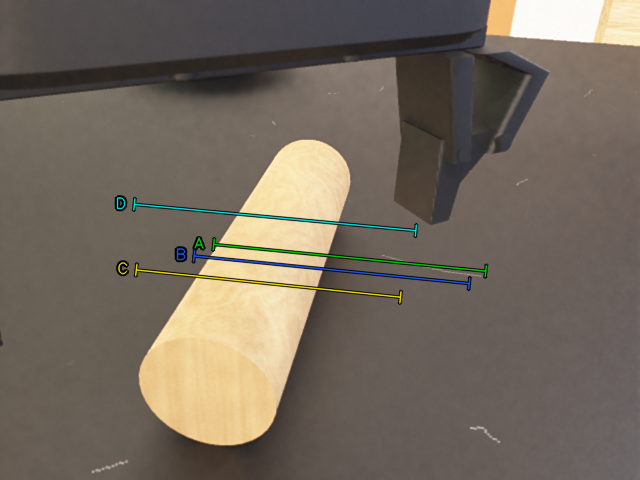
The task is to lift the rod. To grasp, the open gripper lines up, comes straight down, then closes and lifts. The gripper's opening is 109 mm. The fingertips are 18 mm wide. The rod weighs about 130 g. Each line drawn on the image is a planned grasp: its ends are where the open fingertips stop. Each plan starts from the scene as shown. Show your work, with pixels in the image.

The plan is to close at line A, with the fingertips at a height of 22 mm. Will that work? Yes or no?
Open fingertips: (213, 244) and (485, 271)
Way in: clear.
The fingers overlap it by 19 mm from their tips.
Width at the pads: 40 mm
Once gripped, the pads press on it about 5° from head-on.
Weight: about 130 g
Center of mass: (272, 256), 2 mm horizontally from the middle of where it's gripped
The pads can hold that.
Answer: Yes

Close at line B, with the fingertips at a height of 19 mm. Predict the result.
Open fingertips: (194, 255) and (469, 283)
Way in: clear.
The fingers overlap it by 22 mm from their tips.
Width at the pads: 40 mm
Once gripped, the pads press on it head-on.
Weight: about 130 g
Center of mass: (272, 256), 4 mm horizontally from the middle of where it's gripped
The pads can hold that.
Answer: It's held firmly, and lifts cleanly.
